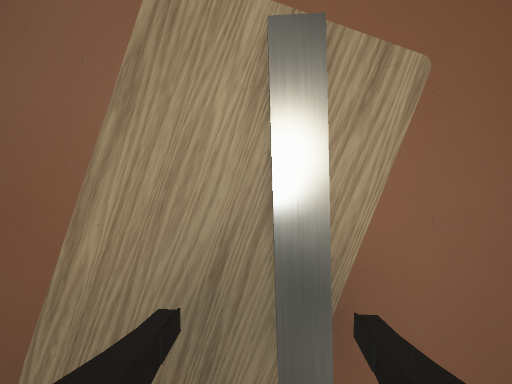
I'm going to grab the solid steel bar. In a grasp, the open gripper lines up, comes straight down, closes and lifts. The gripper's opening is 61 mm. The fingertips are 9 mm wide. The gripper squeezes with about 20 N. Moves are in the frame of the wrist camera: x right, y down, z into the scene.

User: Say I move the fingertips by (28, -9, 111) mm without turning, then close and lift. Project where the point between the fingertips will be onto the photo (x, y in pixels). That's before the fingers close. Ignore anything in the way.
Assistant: (299, 243)

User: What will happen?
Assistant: It swings in the fingers, since they grip too far from its center of mass.

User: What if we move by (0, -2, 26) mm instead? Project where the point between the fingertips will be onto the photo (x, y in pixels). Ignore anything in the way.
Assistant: (264, 292)
